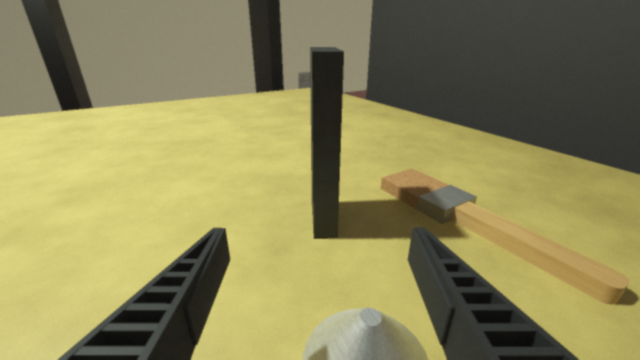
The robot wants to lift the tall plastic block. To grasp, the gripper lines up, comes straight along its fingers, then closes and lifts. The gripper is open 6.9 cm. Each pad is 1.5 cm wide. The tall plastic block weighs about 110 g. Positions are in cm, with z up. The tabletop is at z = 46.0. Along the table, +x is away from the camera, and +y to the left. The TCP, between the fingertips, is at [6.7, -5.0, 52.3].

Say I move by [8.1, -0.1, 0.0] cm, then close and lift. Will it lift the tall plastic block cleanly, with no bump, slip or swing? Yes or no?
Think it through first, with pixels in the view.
Open fingertips: [266, 161] and [377, 161]
Their height above the table: 6.3 cm
Way in: clear.
Between the pads: nothing. They close 0.6 cm short of it.
Answer: No

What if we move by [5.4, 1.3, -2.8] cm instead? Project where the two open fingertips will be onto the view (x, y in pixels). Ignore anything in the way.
[238, 225] and [356, 225]

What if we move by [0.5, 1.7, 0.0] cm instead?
[189, 235] and [363, 235]

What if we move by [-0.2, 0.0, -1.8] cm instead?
[232, 283] and [405, 283]

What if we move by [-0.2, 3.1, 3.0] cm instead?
[122, 174] and [330, 174]
